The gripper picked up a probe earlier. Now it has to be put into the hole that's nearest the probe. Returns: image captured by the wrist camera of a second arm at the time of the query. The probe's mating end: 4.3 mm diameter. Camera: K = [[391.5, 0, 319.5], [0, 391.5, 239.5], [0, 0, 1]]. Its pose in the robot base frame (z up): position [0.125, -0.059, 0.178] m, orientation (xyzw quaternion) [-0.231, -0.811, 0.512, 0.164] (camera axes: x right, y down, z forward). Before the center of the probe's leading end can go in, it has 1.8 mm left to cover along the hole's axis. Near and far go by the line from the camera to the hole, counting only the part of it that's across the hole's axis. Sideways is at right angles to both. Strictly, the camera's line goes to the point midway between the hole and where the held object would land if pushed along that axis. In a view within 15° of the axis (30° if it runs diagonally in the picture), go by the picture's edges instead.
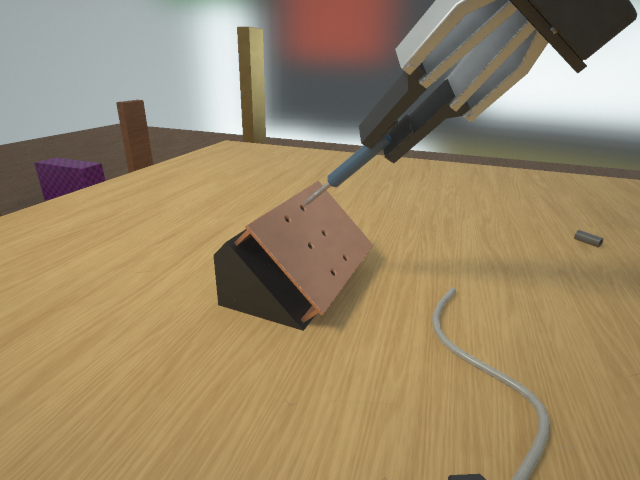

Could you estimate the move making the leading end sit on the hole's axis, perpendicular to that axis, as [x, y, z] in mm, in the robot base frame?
[-2.2, -0.3, -0.9]
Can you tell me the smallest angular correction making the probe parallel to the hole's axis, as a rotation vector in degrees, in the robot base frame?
[0, 5, -4]
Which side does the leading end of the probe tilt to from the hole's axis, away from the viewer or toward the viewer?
Toward
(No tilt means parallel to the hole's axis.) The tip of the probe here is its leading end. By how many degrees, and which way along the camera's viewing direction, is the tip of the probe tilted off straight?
5.2° toward the camera
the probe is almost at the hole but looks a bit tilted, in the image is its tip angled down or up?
its tip is angled up.
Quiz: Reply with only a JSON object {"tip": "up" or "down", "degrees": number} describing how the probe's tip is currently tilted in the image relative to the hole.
{"tip": "up", "degrees": 2.7}
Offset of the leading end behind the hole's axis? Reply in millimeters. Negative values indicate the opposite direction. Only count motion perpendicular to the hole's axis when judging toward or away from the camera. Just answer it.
-1.8
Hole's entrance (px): (303, 208)
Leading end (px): (302, 206)
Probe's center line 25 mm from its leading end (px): (324, 188)
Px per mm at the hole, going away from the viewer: 0.6
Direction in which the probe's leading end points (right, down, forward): [-0.71, 0.53, 0.46]
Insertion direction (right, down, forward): [-0.65, 0.53, 0.55]
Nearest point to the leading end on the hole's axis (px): (304, 206)
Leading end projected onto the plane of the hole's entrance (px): (301, 207)
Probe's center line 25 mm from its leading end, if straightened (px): (322, 188)
